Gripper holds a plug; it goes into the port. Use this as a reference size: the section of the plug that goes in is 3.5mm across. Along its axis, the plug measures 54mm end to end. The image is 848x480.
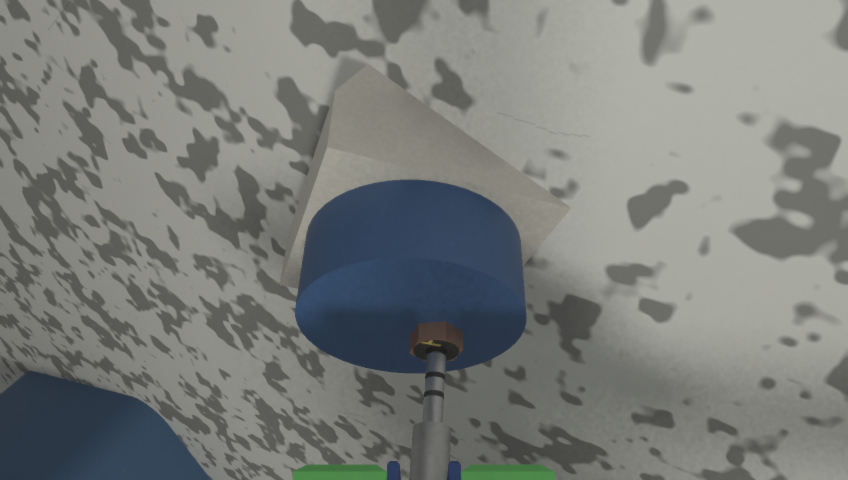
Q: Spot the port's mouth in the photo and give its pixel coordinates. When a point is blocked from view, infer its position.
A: (436, 351)

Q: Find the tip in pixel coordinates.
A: (436, 354)

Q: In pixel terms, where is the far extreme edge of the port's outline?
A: (436, 356)

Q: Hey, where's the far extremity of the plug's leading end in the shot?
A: (436, 357)

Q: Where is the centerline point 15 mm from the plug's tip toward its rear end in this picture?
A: (431, 434)

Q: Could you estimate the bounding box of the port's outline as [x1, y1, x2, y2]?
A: [425, 345, 447, 356]

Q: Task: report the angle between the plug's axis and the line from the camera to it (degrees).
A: 64

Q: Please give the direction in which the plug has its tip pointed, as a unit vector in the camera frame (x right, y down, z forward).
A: [0.06, -0.82, 0.58]

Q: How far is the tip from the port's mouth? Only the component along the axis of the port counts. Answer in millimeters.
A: 2 mm

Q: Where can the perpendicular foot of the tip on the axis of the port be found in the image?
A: (436, 359)

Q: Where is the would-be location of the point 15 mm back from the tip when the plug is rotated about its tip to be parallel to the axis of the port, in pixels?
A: (435, 433)

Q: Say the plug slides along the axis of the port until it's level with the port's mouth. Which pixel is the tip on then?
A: (436, 345)

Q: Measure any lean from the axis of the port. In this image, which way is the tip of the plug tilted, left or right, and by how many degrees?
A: Right, 2 degrees

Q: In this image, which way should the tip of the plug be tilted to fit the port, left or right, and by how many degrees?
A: Left, 2 degrees

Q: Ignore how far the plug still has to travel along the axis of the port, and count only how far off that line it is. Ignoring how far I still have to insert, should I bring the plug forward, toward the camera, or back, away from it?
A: I should bring it back.
